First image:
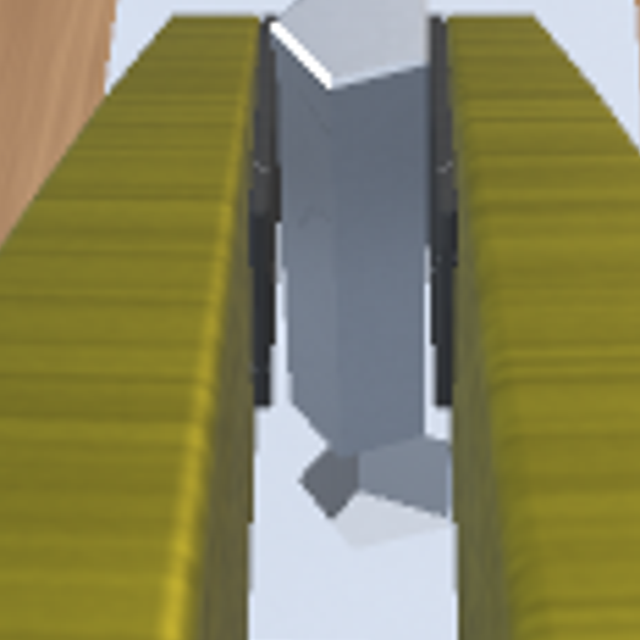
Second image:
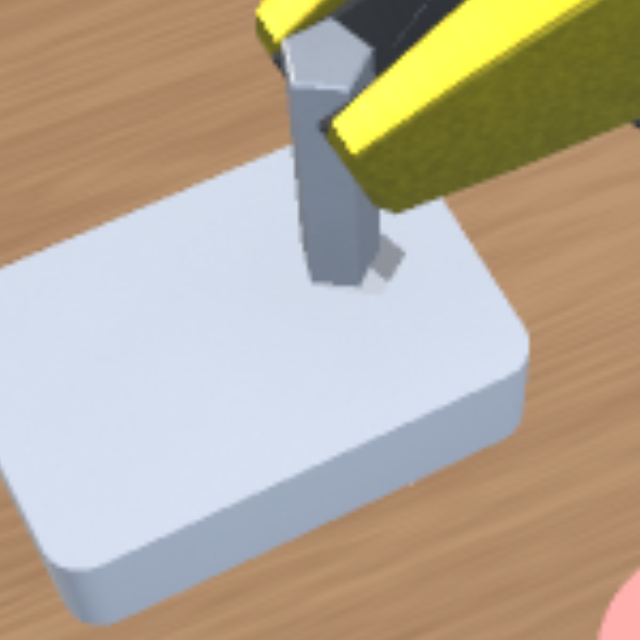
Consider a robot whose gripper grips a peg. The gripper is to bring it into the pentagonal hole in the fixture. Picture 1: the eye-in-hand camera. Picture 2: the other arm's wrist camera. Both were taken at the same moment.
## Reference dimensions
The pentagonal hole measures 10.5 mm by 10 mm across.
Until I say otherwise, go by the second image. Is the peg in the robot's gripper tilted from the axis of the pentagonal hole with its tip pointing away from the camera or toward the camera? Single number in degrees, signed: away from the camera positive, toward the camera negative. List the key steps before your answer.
Tip at (339, 257)
30 mm back along its center line: (328, 96)
If it were straight, that would be at (329, 92)
The difference has a component of 3.9 px toward the camera
At about 8.19 px/mm, that's 3.9 / 8.19 = 0.5 mm
Its tail end leans asin(0.5 / 30) = 1° that way, so its tip points away from the camera
Answer: 1
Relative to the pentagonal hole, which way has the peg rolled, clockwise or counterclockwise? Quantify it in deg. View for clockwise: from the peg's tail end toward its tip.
2° counterclockwise
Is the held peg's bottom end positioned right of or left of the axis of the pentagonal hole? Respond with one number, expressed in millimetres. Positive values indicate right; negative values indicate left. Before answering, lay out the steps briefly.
Tip at (339, 257), pentagonal hole at (359, 259)
Gap along the axis ≈ 4.6 mm
Pushed straight in, it lands at (340, 279)
Its miss has a component of 19.6 px left
Scale that way ≈ 8.61 px/mm
Offset = 19.6 / 8.61 = 2.3 mm
Answer: -2.3
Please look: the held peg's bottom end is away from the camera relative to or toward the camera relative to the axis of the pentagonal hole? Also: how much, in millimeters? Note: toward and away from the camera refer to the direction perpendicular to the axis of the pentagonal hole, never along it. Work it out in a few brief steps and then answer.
The second image: tip at (339, 257), pentagonal hole at (359, 259)
The first image: tip at (363, 403), pentagonal hole at (382, 482)
Let g be the gap along the axis, d the offset away from the second image's camera, and s the offset to the right in the second image
s ≈ -2.3 mm
In the second image it looks 0.3 mm out along the axis: 0.54 g + 0.84 d + 0.01 s = 0.3
In the first image it looks 5.1 mm out along the axis: 0.53 g - 0.37 d - 0.76 s = 5.1
Solving: g = 4.6 mm, d = -2.5 mm
Answer: 2.5 mm toward
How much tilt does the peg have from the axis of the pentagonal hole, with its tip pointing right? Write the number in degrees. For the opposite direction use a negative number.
0
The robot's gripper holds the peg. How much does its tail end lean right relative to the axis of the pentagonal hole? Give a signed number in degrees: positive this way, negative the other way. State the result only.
0
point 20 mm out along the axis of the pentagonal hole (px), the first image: (385, 305)
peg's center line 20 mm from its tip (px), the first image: (360, 213)
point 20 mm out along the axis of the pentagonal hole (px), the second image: (355, 157)
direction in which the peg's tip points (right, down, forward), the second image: [-0.03, 0.39, 0.92]
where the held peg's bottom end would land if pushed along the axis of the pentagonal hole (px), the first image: (363, 441)
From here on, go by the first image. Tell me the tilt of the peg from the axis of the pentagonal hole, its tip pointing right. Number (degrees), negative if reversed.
1
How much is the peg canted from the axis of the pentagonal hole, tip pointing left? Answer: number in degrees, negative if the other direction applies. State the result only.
-1
